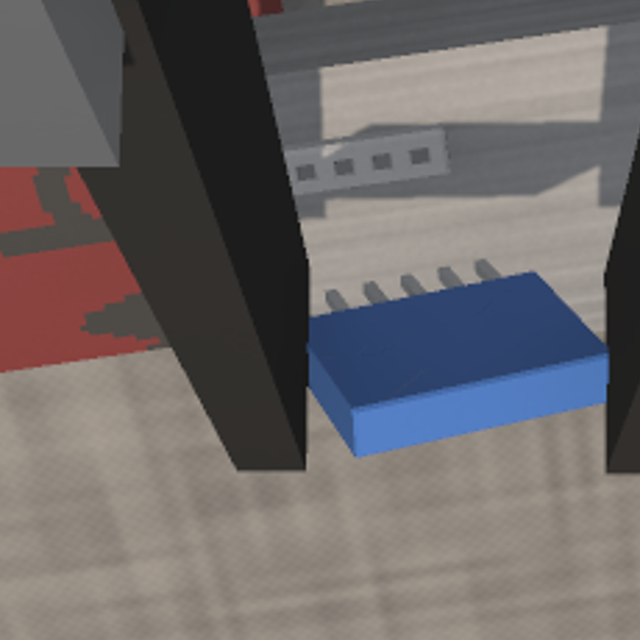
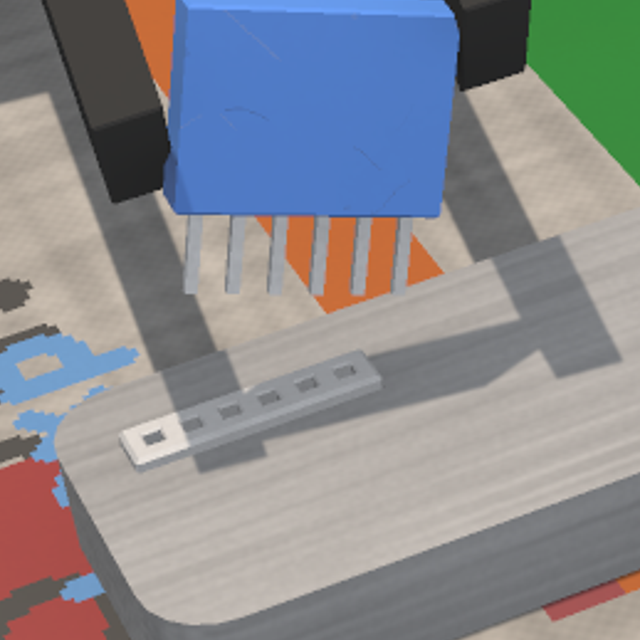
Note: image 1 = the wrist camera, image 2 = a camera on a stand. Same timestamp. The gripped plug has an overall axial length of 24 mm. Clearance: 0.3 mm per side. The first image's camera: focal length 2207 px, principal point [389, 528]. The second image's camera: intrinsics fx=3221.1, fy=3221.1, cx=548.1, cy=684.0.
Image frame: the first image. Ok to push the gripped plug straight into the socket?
No. Tilt the gripped plug's tail end 17° left and 12° to the far side, pivoting on its leading end. Turn it 7° counterclockwise, as seen from its tail end. Shift the gripped plug 5 mm left and 4 mm to the near side. Then push it straight in.
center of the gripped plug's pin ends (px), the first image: [387, 283]
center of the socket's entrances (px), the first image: [325, 171]
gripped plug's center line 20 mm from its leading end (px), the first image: [467, 382]
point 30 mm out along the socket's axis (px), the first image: [335, 385]
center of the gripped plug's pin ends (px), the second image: [294, 292]
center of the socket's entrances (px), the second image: [249, 402]
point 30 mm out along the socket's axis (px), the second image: [189, 102]
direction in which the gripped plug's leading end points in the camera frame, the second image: [-0.12, 0.89, 0.44]
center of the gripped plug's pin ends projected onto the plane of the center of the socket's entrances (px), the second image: [316, 411]
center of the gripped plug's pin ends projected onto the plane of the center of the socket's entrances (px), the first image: [380, 201]

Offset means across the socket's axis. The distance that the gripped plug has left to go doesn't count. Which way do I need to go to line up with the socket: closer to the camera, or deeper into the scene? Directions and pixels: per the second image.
Deeper into the scene.

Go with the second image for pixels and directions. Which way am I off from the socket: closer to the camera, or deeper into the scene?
Closer to the camera.
